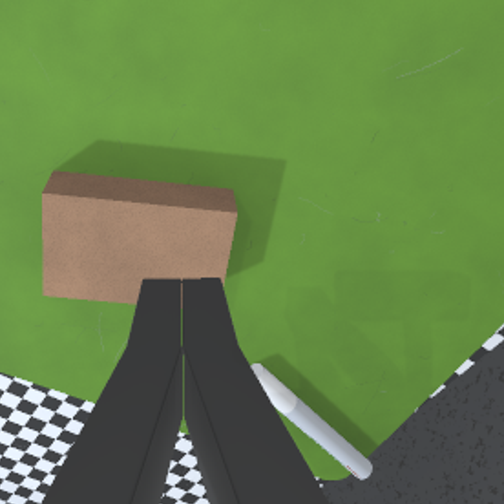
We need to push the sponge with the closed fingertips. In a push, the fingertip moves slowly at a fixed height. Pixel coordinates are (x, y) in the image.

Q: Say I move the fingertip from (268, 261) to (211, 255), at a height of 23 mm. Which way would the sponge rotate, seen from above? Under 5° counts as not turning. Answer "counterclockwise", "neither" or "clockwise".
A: neither
